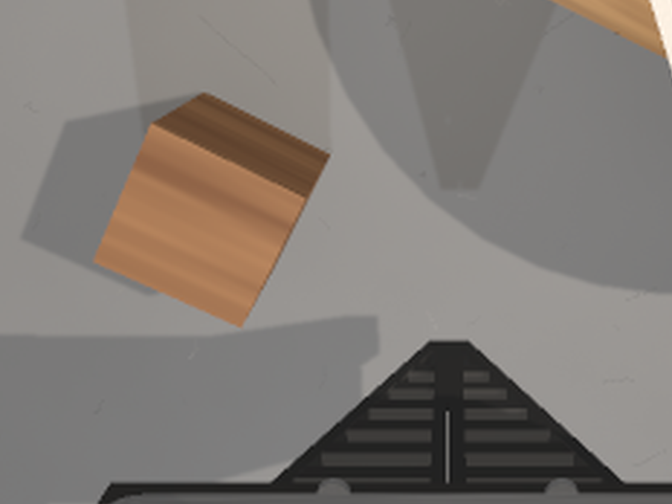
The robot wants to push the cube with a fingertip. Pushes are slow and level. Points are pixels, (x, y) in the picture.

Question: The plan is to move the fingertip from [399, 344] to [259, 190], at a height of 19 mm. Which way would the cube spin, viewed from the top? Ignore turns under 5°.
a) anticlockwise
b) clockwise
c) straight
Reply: a
